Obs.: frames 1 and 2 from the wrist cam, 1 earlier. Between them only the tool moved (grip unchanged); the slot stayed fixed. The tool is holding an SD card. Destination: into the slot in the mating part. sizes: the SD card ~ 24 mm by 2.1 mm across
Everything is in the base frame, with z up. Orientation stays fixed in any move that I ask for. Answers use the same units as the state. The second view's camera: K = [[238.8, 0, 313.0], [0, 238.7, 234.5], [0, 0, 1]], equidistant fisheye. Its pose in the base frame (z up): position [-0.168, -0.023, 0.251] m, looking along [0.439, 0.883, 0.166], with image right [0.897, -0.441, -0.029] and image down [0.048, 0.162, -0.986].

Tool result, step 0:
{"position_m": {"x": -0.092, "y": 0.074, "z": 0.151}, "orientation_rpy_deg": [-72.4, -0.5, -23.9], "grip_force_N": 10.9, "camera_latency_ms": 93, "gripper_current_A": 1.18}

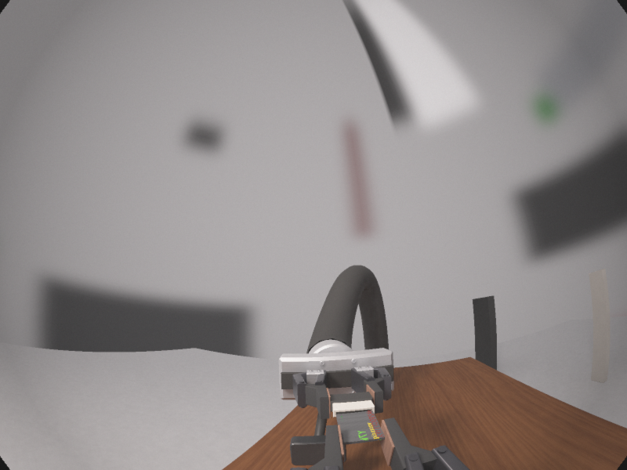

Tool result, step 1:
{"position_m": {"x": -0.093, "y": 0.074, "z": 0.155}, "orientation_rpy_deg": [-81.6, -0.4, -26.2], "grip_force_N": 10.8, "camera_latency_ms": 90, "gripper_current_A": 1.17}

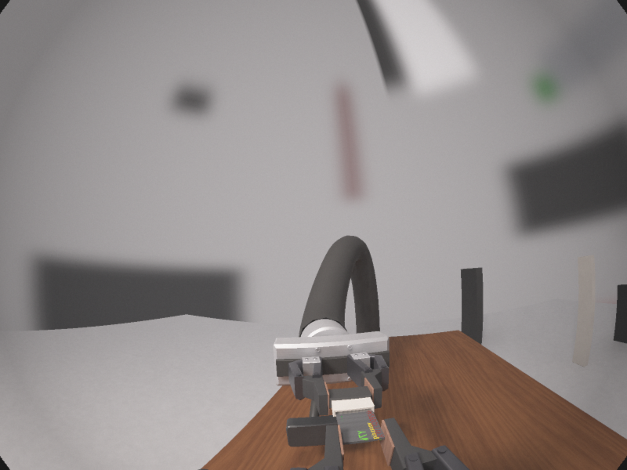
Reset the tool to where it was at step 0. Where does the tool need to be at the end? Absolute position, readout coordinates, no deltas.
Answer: {"x": -0.092, "y": 0.074, "z": 0.151}
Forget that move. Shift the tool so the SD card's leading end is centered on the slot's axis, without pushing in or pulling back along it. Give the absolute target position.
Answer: {"x": -0.093, "y": 0.074, "z": 0.155}
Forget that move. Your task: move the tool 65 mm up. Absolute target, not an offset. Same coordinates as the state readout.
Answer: {"x": -0.093, "y": 0.074, "z": 0.220}
